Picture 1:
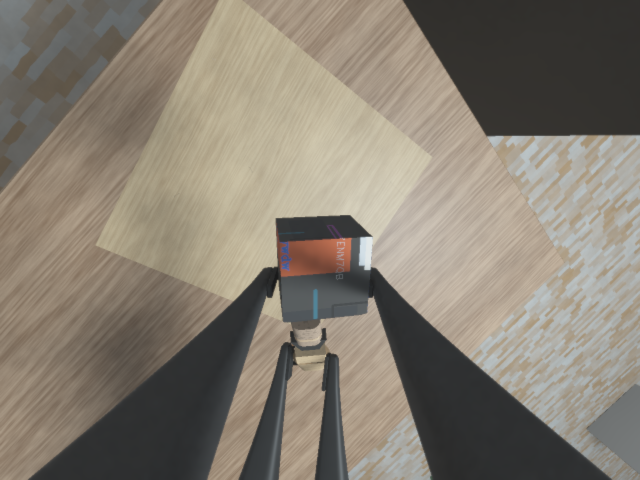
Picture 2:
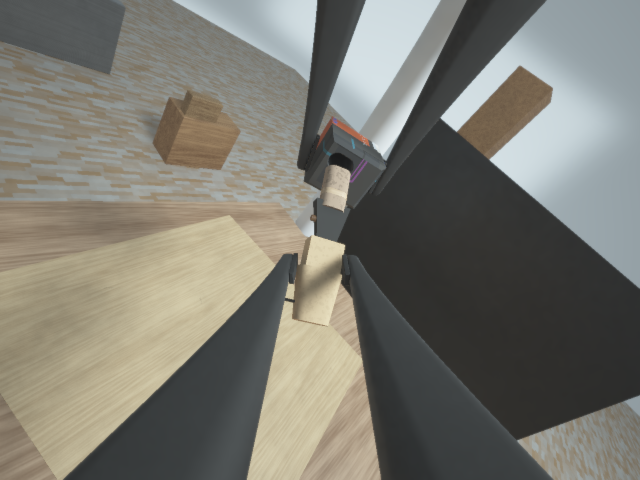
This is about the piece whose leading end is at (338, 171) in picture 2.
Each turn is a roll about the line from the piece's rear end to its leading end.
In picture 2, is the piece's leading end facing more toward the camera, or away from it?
away

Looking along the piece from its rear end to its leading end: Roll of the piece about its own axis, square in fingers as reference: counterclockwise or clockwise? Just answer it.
clockwise

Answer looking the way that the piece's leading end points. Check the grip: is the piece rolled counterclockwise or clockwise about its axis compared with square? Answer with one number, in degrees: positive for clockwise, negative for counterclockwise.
+21

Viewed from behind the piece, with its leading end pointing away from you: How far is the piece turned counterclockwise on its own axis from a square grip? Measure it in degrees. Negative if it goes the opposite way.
-21

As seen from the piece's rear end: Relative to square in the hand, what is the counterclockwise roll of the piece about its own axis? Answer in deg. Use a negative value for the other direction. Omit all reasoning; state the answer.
-21
